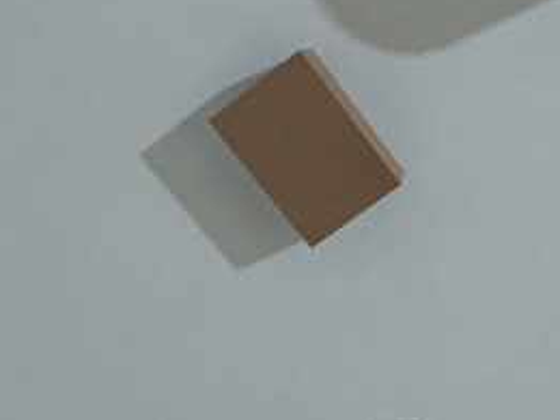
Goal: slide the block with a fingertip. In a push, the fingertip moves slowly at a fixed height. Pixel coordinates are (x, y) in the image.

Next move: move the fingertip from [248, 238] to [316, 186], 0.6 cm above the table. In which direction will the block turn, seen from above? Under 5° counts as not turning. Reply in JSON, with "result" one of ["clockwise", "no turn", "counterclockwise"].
{"result": "counterclockwise"}
